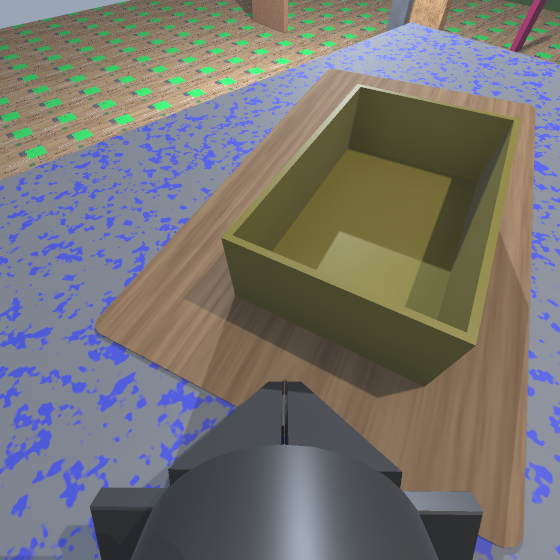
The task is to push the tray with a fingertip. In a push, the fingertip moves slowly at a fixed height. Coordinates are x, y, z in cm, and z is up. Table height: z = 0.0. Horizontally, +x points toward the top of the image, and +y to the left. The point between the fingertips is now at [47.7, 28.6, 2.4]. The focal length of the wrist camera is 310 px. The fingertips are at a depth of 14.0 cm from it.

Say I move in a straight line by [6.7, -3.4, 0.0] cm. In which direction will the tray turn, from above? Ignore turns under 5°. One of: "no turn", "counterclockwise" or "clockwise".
no turn

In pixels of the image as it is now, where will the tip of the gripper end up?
[342, 270]
